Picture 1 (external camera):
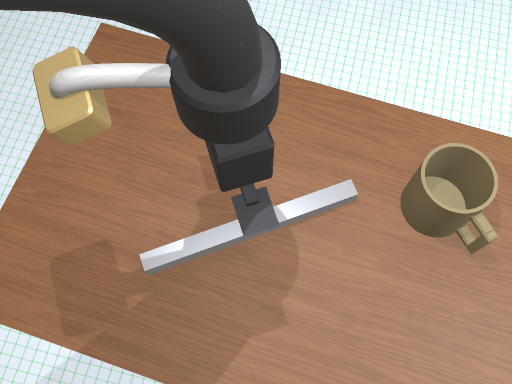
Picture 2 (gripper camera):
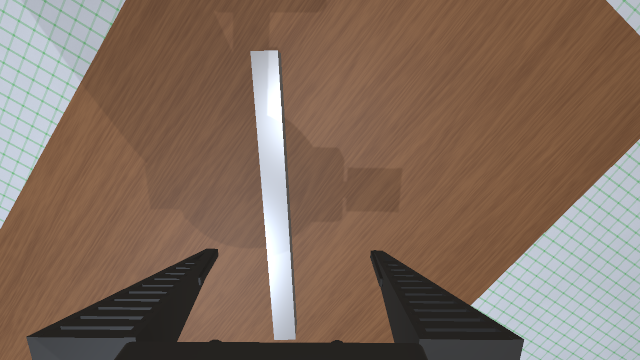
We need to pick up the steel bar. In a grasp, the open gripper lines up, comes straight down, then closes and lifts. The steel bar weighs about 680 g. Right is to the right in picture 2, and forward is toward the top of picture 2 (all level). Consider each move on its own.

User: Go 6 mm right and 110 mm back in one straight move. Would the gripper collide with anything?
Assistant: No.

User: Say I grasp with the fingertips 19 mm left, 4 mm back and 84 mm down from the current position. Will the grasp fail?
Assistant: No.

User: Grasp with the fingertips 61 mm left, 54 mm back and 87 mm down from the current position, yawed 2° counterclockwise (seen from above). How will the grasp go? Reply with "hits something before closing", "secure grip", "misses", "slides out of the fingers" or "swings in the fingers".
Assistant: hits something before closing

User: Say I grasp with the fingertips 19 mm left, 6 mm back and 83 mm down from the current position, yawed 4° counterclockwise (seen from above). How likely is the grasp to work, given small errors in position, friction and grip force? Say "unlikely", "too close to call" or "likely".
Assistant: likely

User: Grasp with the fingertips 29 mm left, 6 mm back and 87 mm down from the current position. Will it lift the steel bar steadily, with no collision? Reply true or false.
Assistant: true

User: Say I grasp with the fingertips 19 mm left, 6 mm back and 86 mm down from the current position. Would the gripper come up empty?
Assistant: No

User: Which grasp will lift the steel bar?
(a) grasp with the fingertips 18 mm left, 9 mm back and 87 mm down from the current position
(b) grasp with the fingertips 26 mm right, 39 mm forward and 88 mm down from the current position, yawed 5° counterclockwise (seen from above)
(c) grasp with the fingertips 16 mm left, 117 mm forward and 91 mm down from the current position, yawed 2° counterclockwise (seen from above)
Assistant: (a)

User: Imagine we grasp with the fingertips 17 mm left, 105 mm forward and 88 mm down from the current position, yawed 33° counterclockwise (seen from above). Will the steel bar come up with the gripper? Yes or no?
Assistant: No

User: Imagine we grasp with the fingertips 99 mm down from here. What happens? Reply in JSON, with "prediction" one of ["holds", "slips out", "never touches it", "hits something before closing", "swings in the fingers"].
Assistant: {"prediction": "hits something before closing"}

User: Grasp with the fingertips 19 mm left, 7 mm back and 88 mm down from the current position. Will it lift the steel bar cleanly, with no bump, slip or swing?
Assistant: Yes
